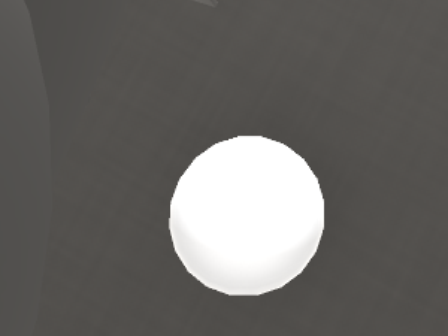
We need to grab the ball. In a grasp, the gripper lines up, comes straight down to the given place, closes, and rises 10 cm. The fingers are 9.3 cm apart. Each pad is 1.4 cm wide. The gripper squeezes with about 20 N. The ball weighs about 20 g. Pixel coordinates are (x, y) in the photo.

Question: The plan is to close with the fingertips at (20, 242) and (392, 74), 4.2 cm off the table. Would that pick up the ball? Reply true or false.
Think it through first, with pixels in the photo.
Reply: Way in: clear.
Between the pads: nothing. They close 0.4 cm short of it.
Answer: false
